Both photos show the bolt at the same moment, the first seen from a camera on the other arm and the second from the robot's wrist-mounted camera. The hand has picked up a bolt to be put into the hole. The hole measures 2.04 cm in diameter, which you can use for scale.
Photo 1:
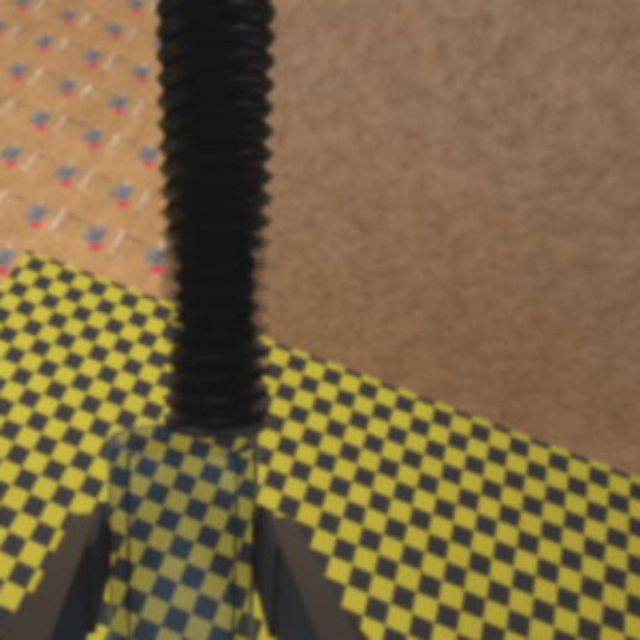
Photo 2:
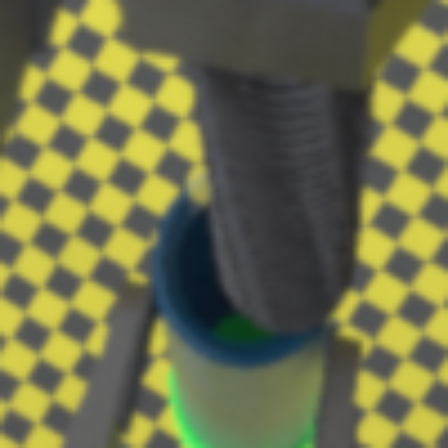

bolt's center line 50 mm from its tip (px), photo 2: (284, 135)
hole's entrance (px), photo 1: (182, 438)
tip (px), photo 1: (216, 427)
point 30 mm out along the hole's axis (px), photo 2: (243, 193)

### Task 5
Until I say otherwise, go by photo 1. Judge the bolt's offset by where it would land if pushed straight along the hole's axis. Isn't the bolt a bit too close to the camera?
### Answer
No

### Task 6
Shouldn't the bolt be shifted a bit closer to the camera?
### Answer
Yes

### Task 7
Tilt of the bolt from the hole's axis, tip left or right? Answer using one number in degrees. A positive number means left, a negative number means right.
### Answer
-1
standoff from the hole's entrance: 0.20 cm
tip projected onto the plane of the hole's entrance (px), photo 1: (215, 438)
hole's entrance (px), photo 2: (245, 259)
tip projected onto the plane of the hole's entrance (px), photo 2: (288, 262)
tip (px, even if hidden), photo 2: (288, 258)
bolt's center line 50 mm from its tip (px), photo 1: (215, 140)
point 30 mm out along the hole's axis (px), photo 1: (184, 271)

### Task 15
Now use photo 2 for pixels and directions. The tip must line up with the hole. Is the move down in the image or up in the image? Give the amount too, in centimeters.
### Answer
up, 0.04 cm
